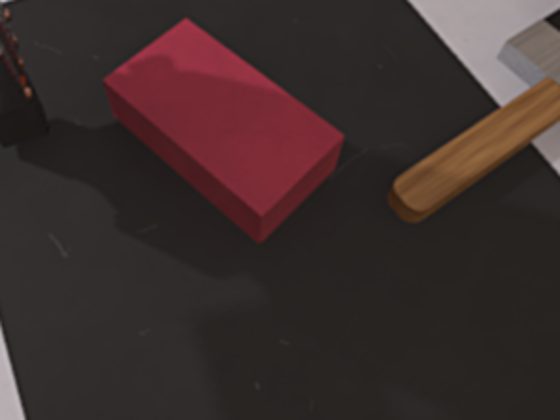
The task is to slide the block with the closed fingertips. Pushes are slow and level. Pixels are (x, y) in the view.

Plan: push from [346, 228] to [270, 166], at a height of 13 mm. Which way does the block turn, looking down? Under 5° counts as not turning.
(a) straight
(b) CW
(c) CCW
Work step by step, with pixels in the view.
In the view, it goes mostly left.
The center of mass is at [220, 125].
The push's line passes through the center of mass.
Pushing left, through the center of mass, slides it with almost no turn.
Answer: a
